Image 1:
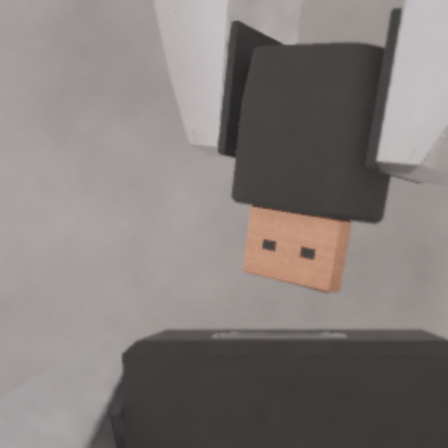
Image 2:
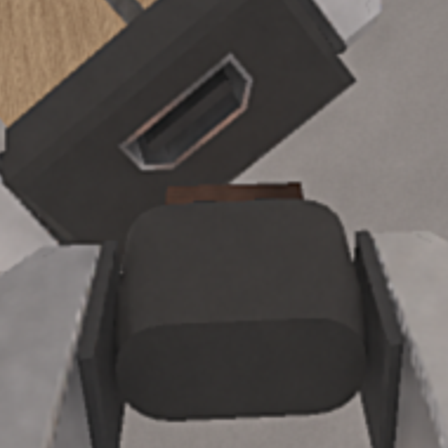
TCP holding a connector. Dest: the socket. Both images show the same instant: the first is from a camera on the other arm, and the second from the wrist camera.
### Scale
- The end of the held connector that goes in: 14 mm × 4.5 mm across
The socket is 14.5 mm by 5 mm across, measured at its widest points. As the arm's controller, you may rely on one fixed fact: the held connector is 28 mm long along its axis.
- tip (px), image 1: (293, 281)
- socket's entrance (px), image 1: (279, 334)
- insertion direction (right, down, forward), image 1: [0.00, 0.99, 0.11]
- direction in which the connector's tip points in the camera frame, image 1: [-0.14, 0.96, 0.24]
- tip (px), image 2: (235, 201)
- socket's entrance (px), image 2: (191, 119)
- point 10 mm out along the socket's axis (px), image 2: (209, 160)
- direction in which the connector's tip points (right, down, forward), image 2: [-0.04, -0.49, 0.87]
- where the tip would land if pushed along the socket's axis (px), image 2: (222, 174)
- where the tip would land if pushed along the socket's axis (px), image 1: (293, 329)

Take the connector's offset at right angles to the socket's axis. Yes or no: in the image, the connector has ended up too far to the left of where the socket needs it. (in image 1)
No

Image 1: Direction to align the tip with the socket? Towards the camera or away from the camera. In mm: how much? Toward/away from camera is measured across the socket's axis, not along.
towards, 8 mm

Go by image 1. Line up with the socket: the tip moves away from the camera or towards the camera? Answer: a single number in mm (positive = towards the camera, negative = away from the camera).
8

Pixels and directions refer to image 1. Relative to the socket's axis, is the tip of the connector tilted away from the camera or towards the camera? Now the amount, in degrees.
away, 8.0 degrees

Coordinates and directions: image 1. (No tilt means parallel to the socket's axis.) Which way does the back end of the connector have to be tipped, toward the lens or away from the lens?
Away from the lens

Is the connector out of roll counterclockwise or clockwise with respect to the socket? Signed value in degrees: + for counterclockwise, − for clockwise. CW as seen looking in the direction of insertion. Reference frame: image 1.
-35.8

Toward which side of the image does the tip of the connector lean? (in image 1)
Left

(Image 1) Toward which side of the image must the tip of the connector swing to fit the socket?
Right

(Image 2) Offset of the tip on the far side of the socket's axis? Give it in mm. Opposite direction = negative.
8

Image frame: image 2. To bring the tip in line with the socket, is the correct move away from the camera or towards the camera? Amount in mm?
towards, 8 mm
